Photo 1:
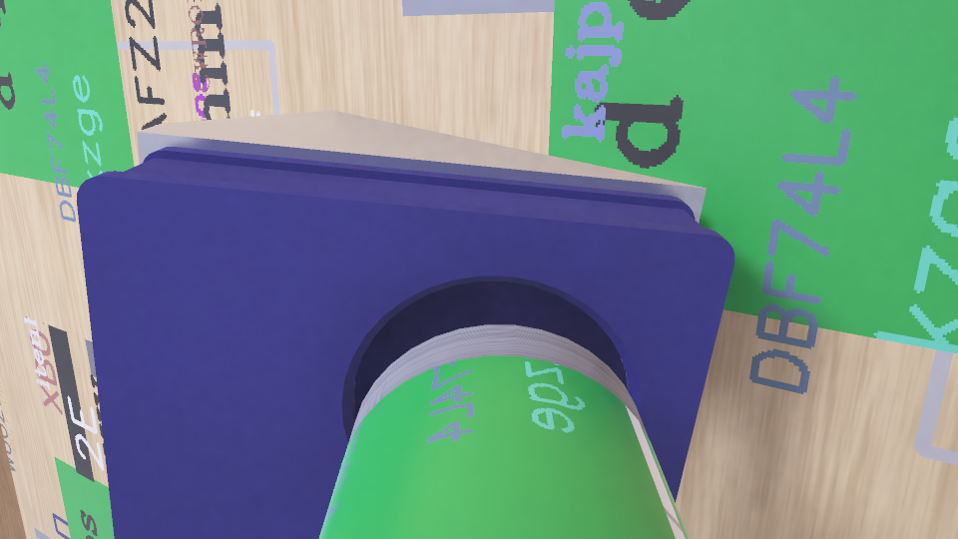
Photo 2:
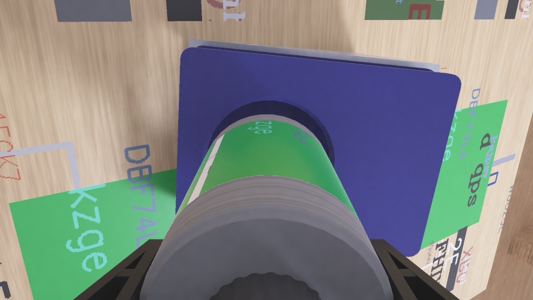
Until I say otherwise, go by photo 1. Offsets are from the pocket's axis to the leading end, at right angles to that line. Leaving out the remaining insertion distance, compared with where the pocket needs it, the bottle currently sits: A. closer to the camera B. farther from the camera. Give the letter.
A
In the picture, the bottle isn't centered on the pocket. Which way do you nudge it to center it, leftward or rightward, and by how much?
Leftward, 1.0 mm
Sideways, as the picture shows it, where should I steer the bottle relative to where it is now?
Further left
